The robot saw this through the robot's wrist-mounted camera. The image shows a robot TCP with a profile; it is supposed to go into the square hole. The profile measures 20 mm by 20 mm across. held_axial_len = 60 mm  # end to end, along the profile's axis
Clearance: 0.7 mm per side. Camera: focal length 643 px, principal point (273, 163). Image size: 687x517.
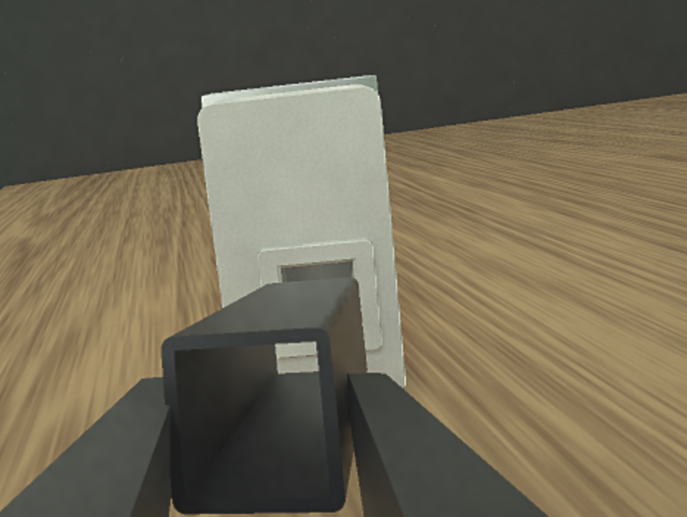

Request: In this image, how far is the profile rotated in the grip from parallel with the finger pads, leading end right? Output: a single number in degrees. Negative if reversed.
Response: +12
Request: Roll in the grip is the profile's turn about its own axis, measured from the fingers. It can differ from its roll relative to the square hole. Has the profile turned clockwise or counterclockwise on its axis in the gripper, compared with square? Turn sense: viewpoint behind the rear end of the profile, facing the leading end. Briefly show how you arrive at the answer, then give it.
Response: Across its leading end, its midline runs from (266, 332) to (363, 326)
Square in the fingers, that would run from (266, 328) to (363, 330)
So it's rolled about 4° counterclockwise
=> counterclockwise
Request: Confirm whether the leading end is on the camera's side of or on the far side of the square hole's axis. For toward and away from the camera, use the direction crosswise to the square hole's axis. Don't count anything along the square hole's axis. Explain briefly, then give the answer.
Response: Leading end at (314, 329), square hole at (320, 300)
Gap along the axis ≈ 57.1 mm
Pushed straight in, it lands at (311, 251)
Its miss has a component of 49.8 px towards the camera
Scale that way ≈ 3.27 px/mm
Offset = 49.8 / 3.27 = 15.2 mm
=> camera's side
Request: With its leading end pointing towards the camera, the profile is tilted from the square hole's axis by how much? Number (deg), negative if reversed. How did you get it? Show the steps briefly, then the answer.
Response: Leading end at (314, 329)
50 mm back along its center line: (267, 396)
If it were straight, that would be at (318, 486)
The difference has a component of 82.7 px towards the camera
At about 7.2 px/mm, that's 82.7 / 7.2 = 11.5 mm
Its rear end leans asin(11.5 / 50) = 13° that way, so its leading end points away from the camera
=> -13
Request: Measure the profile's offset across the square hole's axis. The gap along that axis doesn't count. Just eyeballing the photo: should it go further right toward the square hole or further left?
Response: It should go further right.
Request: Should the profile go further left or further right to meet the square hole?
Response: right
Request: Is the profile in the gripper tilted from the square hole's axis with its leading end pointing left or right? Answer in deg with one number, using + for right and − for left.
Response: +7
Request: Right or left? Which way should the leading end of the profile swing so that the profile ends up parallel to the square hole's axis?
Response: left
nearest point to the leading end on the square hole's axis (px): (326, 398)
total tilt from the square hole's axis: 15°
